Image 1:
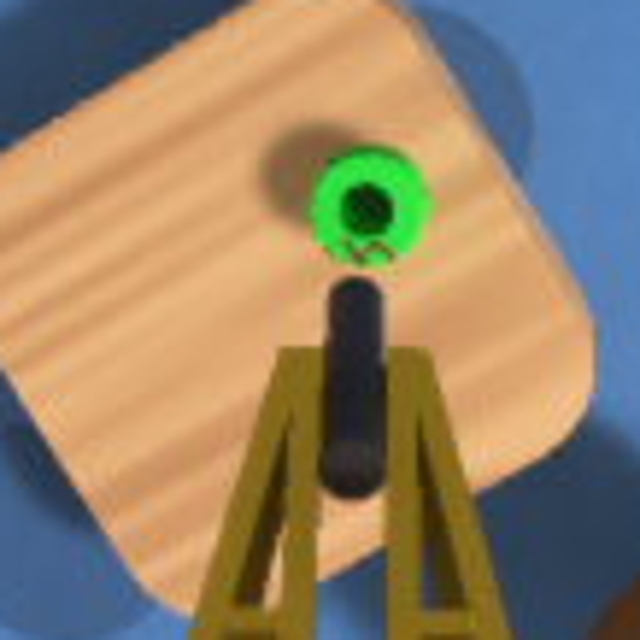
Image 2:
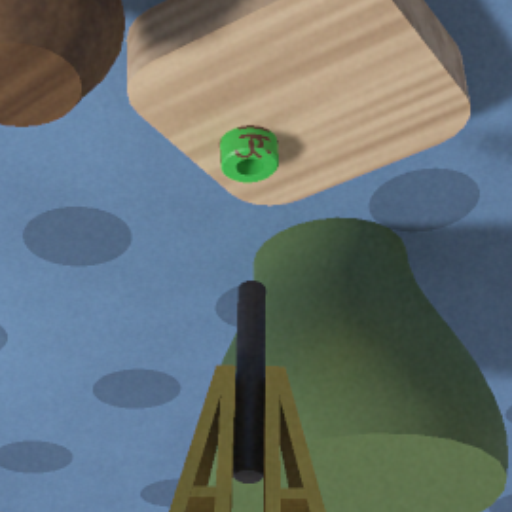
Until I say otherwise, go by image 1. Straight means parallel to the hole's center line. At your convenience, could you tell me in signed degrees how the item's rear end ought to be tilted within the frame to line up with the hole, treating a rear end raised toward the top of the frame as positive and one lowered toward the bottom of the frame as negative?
+7°

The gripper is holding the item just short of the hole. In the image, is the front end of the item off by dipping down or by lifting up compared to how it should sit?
up

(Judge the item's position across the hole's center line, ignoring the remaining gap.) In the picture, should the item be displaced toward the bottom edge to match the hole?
No

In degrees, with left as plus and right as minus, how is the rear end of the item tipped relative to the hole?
-4°

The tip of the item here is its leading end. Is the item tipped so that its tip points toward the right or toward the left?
Its tip points toward the left.

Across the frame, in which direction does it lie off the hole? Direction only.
right

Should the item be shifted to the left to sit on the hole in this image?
Yes
